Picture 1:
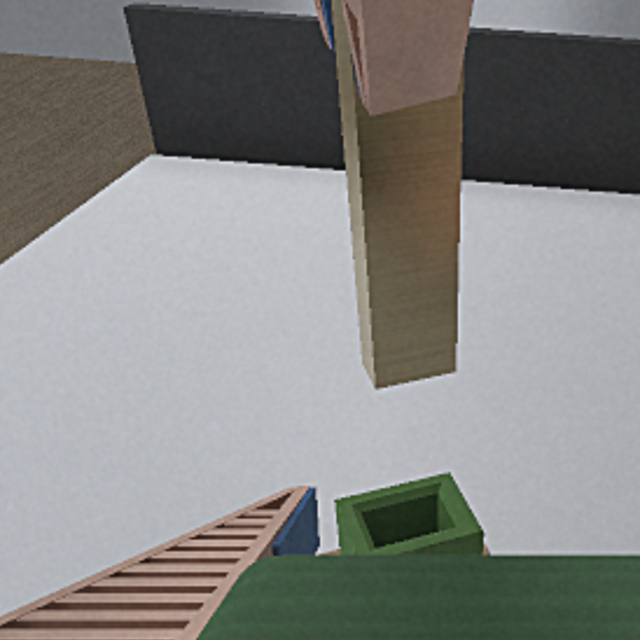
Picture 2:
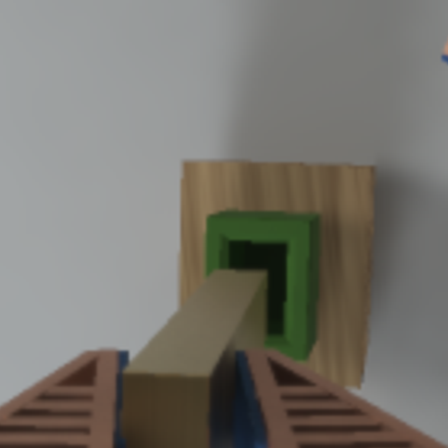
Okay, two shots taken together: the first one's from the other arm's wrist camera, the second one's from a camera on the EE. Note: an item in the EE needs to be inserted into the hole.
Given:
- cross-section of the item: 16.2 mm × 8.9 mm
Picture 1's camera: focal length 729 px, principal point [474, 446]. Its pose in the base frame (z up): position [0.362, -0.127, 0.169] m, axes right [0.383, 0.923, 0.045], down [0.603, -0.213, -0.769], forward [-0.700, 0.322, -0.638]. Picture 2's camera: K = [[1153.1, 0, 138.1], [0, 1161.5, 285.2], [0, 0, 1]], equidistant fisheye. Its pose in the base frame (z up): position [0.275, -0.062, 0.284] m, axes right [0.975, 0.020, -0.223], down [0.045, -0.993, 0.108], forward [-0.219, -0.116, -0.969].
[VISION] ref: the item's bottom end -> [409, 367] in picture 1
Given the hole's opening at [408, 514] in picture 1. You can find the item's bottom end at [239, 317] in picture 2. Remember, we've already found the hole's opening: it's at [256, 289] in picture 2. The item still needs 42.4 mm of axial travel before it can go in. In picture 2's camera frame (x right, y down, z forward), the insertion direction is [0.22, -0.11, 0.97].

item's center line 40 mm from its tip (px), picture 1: [402, 161]
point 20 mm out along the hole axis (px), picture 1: [406, 448]
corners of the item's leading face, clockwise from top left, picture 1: [362, 363], [440, 347], [456, 372], [375, 390]
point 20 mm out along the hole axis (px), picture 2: [243, 301]
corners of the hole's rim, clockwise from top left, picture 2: [228, 240], [287, 243], [283, 337], [225, 334]
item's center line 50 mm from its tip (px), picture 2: [203, 382]
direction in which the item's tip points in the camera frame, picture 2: [0.18, -0.14, 0.97]
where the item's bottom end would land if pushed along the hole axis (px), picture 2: [267, 289]
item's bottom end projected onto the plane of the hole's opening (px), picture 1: [411, 521]

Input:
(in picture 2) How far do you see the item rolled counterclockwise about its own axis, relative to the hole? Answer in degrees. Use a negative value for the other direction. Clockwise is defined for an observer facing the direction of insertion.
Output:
0

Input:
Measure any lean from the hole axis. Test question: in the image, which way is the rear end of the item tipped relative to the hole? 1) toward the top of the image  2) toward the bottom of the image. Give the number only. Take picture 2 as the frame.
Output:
2

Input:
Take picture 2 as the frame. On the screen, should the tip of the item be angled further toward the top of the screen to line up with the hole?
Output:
No

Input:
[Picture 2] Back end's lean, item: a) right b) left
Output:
a

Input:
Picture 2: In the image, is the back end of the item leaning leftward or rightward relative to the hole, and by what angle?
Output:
Rightward, 2°

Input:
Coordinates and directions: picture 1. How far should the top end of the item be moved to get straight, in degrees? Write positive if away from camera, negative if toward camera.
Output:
+3°

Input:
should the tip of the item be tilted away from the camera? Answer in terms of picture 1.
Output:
no
